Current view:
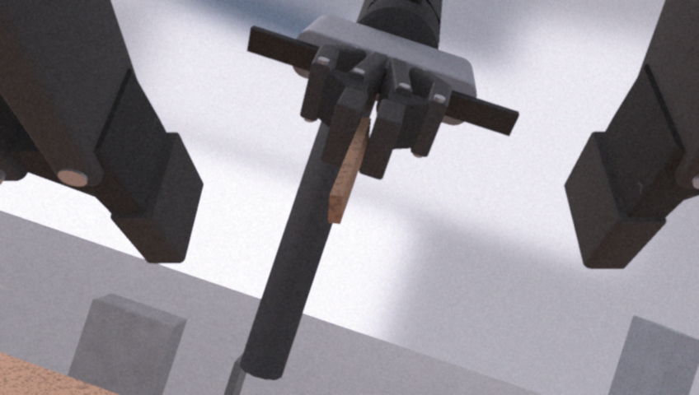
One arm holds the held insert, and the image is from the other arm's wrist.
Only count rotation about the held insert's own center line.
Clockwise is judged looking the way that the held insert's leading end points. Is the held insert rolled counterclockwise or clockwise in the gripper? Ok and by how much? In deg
clockwise, 10.9 deg
